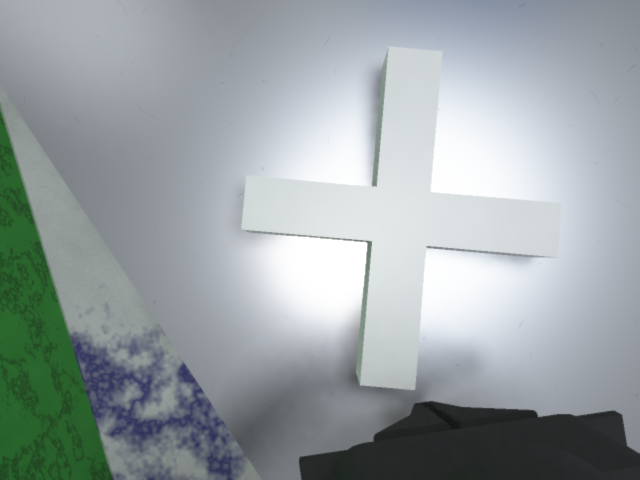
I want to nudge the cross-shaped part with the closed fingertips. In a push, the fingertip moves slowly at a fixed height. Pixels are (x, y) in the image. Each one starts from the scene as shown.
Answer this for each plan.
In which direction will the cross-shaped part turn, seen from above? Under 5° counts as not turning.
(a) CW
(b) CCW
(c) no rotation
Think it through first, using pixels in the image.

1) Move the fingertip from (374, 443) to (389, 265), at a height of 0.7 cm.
Center of mass: (397, 218)
Looking along the push, its line passes 0.1 cm left of the center of mass.
That leaves almost no lever to turn it.
Answer: c

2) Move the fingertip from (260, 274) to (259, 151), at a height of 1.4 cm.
Center of mass: (397, 218)
Looking along the push, its line passes 6.5 cm left of the center of mass.
Pushing on the left turns it clockwise.
Answer: a

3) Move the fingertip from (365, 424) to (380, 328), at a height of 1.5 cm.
Center of mass: (397, 218)
The line of the push goes through the center of mass.
That leaves almost no lever to turn it.
Answer: c

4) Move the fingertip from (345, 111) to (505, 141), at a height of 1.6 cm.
Center of mass: (397, 218)
Looking along the push, its line passes 4.5 cm left of the center of mass.
Pushing on the left turns it clockwise.
Answer: a

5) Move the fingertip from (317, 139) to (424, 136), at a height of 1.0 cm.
Center of mass: (397, 218)
Looking along the push, its line passes 3.9 cm left of the center of mass.
Pushing on the left turns it clockwise.
Answer: a

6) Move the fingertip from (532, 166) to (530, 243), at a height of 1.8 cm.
Center of mass: (397, 218)
Looking along the push, its line passes 6.1 cm left of the center of mass.
Pushing on the left turns it clockwise.
Answer: a

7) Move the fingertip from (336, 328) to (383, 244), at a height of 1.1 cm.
Center of mass: (397, 218)
Looking along the push, its line passes 0.1 cm right of the center of mass.
The fingertip meets that side 65° from head-on, so it slides along it, and the force ends up right of the center of mass.
That turns it counterclockwise.
Answer: b

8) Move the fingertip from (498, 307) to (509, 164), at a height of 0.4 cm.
Center of mass: (397, 218)
Looking along the push, its line passes 5.4 cm right of the center of mass.
Pushing on the right turns it counterclockwise.
Answer: b
